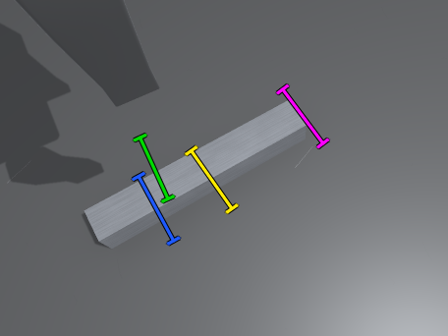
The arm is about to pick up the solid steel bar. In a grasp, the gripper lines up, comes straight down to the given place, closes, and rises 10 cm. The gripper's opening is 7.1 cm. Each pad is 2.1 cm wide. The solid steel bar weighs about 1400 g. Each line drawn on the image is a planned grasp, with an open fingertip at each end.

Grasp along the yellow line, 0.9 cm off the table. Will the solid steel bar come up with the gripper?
Yes.
